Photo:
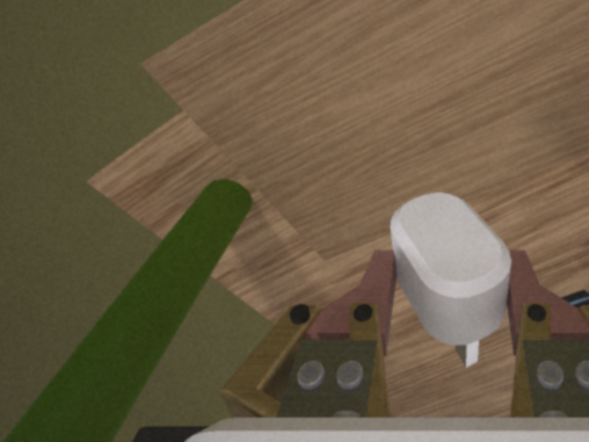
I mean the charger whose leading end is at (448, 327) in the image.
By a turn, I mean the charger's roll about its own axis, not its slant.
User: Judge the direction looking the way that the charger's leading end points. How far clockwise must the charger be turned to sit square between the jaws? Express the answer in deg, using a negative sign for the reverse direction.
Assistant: 30
